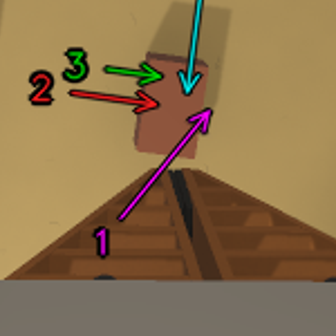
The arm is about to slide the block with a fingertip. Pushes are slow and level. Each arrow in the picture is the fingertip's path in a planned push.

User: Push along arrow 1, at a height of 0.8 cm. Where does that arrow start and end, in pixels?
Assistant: From (120, 218) to (208, 112)

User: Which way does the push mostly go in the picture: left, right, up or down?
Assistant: up

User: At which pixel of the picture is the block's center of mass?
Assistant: (170, 104)

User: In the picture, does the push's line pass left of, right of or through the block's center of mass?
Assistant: Right of it

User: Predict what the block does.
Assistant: It slides, and turns counterclockwise by about 30° (seen from above).
